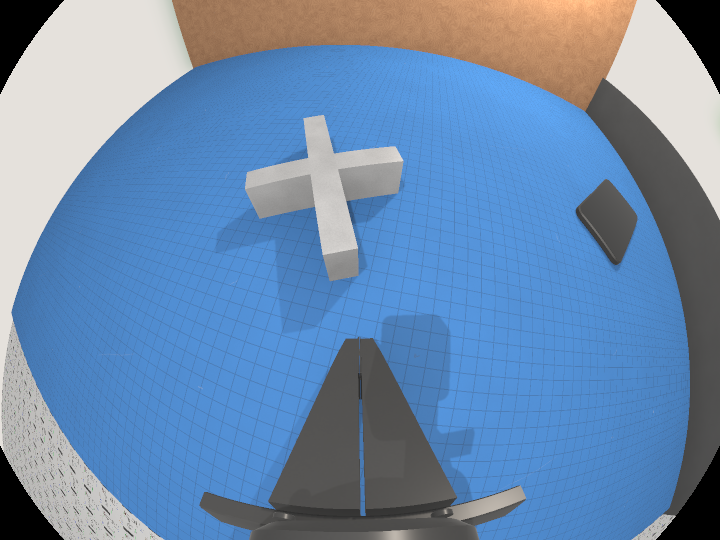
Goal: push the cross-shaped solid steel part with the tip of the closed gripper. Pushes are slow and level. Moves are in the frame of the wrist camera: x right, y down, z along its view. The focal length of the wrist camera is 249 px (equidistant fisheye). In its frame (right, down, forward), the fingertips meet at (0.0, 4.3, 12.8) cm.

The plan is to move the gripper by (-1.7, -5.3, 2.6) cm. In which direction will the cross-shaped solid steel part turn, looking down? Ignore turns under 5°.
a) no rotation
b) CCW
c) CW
a
